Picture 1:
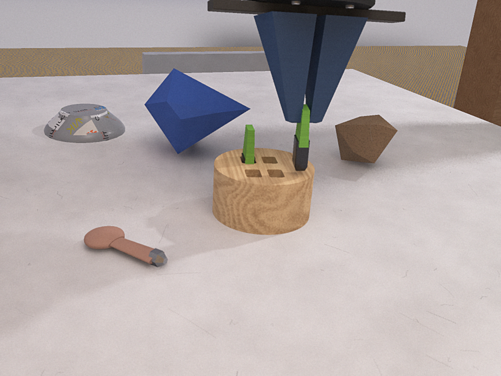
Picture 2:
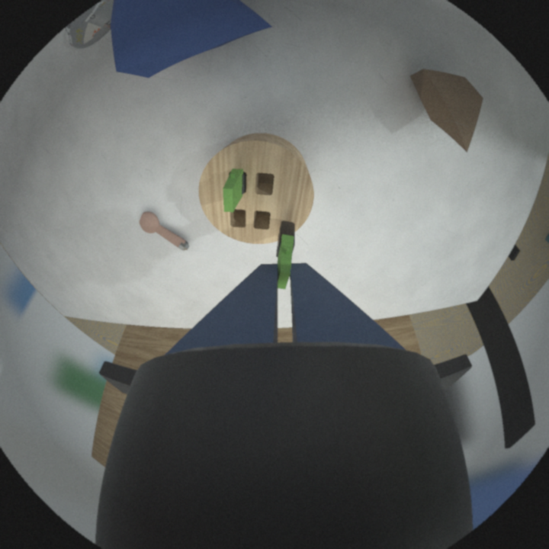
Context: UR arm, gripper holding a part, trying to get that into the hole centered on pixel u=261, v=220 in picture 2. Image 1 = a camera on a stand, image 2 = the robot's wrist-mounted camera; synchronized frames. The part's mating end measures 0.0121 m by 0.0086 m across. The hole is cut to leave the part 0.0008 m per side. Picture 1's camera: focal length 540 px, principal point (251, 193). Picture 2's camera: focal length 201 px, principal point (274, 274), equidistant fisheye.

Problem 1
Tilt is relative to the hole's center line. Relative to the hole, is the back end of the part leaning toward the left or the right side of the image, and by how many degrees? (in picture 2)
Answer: Toward the left side, 2 degrees
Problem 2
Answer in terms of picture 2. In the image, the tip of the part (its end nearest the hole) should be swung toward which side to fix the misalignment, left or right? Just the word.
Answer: left
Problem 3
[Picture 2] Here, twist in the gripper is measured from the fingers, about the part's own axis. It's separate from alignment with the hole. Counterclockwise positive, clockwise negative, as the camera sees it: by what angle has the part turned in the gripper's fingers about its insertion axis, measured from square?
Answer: -11°
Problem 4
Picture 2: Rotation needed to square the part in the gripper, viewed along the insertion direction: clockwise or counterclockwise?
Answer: Counterclockwise
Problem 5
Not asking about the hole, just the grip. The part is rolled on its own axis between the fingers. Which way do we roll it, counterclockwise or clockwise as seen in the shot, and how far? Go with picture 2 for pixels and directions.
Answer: Counterclockwise, 11°
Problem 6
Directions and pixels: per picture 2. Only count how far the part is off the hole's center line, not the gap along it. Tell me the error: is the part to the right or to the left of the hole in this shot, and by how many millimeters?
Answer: To the right, 15.8 millimeters
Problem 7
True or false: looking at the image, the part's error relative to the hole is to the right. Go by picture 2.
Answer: True
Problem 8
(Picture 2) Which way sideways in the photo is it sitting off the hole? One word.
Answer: right
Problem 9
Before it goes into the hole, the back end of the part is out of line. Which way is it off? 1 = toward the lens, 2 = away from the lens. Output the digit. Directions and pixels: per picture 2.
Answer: 2
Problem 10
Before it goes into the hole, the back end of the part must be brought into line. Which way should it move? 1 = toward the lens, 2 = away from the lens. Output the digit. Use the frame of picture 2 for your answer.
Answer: 1
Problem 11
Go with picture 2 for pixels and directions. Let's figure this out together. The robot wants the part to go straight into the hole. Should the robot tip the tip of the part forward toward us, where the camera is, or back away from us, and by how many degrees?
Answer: Back away from us, 4 degrees.
